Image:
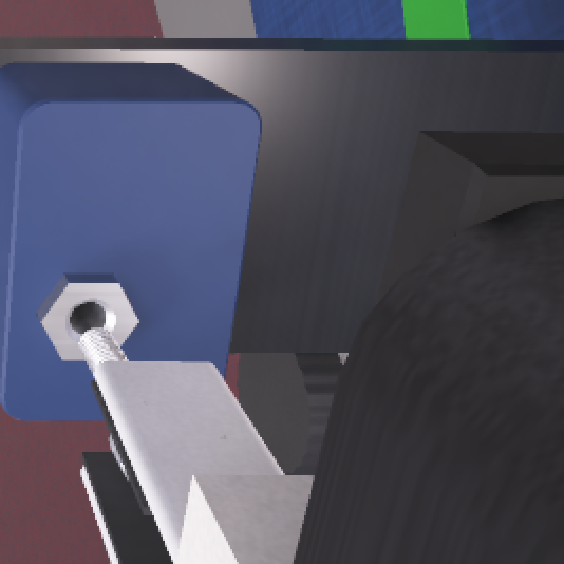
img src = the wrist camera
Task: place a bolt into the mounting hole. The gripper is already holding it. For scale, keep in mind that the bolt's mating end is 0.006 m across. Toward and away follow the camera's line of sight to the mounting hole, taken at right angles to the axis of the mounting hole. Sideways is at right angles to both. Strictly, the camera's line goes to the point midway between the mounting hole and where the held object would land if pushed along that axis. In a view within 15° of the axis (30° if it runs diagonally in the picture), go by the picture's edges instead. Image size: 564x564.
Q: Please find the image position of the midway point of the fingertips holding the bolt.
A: (145, 419)

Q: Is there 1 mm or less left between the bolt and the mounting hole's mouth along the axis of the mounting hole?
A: no

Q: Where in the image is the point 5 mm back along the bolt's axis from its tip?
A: (105, 358)

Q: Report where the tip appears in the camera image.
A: (95, 342)

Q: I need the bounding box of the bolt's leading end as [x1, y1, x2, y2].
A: [78, 327, 112, 357]

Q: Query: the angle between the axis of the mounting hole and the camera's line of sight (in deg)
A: 33

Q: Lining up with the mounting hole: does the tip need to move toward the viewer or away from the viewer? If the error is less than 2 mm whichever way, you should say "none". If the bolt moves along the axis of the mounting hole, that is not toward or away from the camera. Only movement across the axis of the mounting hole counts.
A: none

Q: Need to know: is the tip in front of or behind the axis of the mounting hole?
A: behind

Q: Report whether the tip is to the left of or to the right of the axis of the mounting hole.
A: left

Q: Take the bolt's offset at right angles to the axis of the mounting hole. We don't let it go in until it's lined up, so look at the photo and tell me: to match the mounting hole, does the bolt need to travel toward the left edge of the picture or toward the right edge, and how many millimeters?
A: Toward the right edge, 0.9 mm

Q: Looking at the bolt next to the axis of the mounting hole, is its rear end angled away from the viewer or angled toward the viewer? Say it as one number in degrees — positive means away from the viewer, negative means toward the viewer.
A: 0

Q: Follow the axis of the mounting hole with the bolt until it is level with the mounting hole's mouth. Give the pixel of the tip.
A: (87, 328)

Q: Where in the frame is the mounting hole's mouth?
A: (90, 321)

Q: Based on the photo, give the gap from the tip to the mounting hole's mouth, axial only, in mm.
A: 4.6

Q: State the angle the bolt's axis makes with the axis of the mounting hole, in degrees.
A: 0
